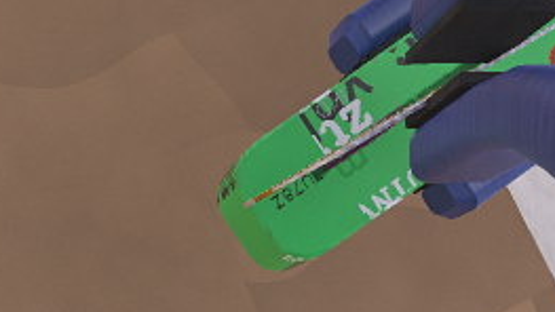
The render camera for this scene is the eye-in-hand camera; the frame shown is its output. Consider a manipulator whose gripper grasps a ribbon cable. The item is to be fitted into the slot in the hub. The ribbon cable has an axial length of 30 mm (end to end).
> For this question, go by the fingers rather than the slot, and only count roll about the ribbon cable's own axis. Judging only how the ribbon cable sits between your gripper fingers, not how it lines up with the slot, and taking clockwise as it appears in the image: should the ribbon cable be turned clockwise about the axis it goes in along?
Yes

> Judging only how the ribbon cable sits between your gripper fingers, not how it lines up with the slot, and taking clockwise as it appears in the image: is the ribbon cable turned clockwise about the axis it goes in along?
No

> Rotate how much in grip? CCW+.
-30°

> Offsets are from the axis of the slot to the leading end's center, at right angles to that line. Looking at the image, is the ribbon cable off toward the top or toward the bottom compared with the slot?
It's off toward the bottom of the image.

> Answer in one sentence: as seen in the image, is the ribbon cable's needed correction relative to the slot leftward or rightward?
Its needed correction is rightward.

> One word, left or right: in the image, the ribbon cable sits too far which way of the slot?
left

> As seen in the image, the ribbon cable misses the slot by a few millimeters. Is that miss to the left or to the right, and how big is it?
To the left, 9.9 mm

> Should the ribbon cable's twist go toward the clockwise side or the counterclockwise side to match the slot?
counterclockwise

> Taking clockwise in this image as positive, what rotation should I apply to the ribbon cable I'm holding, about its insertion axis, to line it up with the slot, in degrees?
-4°

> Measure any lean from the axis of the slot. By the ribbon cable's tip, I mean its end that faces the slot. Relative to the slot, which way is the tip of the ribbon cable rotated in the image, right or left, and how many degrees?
Left, 9 degrees
